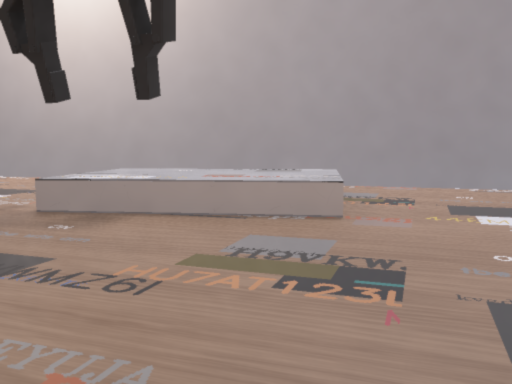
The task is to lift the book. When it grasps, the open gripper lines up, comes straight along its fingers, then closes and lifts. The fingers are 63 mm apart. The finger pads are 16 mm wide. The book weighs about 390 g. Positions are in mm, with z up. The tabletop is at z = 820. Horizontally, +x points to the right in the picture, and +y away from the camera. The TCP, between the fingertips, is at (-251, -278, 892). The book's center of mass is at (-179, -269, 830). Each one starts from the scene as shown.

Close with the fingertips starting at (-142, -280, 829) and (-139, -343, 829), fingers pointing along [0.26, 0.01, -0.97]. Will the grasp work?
No

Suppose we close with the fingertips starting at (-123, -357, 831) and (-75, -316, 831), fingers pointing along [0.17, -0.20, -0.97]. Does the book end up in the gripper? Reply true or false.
false

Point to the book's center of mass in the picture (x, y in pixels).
(208, 187)
